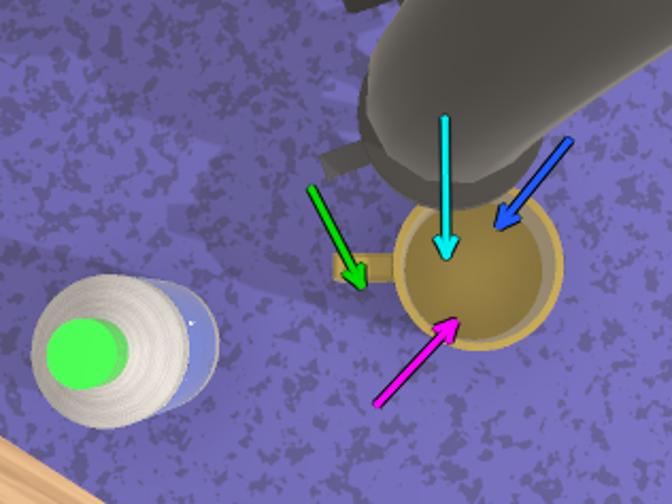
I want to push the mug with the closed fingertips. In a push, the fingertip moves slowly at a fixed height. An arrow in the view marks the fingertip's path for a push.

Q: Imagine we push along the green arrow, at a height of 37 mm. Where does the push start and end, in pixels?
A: From (311, 188) to (361, 285)

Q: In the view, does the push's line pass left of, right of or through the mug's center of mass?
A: Left of it

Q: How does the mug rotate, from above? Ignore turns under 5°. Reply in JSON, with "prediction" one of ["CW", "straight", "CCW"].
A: {"prediction": "CCW"}
